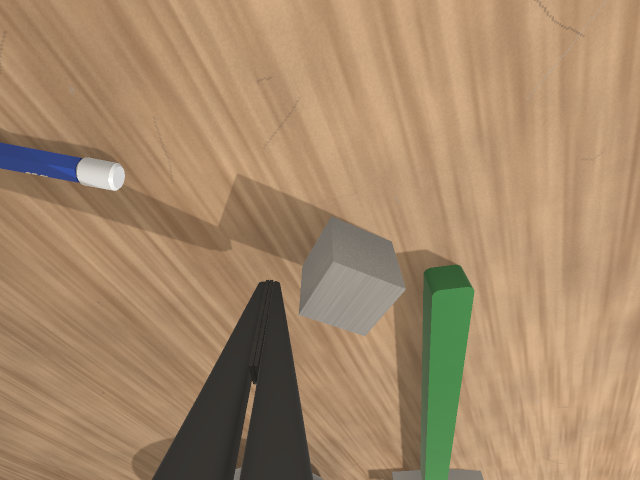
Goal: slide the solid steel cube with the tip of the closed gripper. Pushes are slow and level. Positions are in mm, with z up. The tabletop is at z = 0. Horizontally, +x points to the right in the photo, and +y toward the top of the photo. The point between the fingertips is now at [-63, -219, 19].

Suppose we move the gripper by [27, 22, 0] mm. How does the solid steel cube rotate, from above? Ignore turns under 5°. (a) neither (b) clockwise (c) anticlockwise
b
